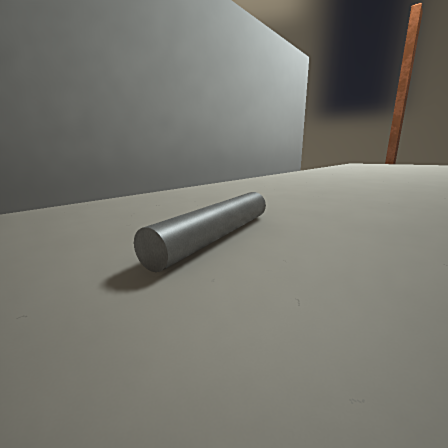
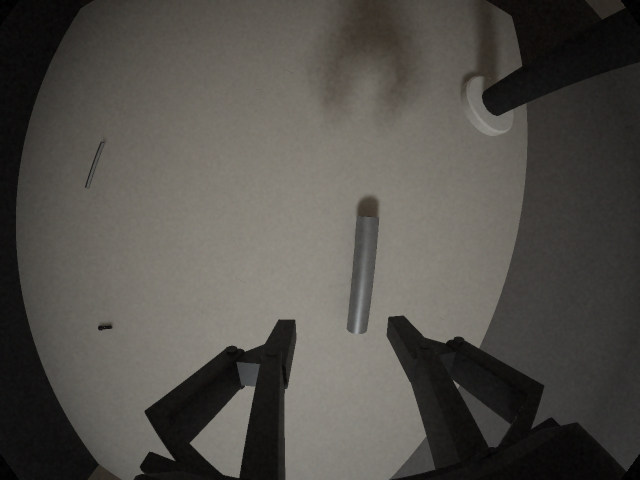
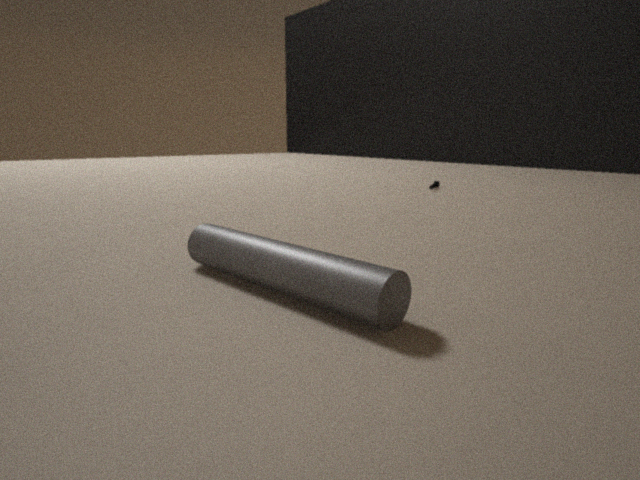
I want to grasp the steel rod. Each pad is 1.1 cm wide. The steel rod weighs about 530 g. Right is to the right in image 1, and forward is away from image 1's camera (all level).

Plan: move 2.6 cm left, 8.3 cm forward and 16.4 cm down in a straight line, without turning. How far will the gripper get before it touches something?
About 16.5 cm
